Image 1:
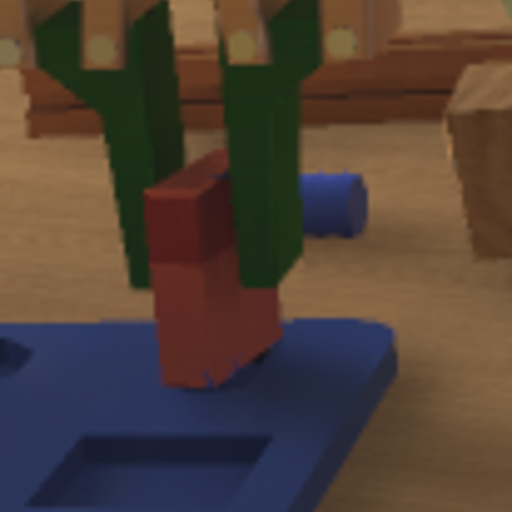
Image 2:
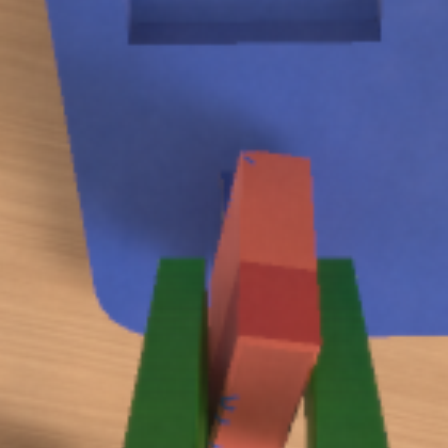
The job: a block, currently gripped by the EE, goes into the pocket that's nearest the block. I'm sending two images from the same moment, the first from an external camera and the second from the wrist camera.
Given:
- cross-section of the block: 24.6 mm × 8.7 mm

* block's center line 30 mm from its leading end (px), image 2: (257, 407)

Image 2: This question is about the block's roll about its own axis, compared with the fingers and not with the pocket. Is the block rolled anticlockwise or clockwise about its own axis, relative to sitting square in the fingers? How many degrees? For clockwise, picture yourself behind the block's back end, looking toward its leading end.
clockwise, 11°
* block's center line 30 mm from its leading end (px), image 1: (205, 176)
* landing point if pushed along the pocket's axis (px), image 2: (257, 213)
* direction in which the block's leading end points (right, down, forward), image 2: [0.00, -0.65, 0.76]

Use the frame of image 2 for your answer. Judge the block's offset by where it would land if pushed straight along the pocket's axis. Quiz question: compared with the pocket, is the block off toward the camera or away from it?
Toward it

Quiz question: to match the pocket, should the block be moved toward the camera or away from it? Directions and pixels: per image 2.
Away from it
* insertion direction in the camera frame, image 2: [0.00, -0.65, 0.76]
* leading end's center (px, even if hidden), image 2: (257, 220)
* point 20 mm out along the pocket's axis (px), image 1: (220, 238)
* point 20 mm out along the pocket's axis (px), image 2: (258, 356)
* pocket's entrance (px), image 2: (258, 240)
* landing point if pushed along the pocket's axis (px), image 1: (224, 372)

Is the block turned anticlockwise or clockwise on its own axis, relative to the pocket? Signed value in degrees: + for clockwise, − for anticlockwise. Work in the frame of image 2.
12

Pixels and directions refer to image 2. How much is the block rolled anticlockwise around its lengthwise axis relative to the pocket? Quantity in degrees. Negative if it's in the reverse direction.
-12
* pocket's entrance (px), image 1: (232, 361)
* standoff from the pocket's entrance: 1.4 mm
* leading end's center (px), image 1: (224, 363)
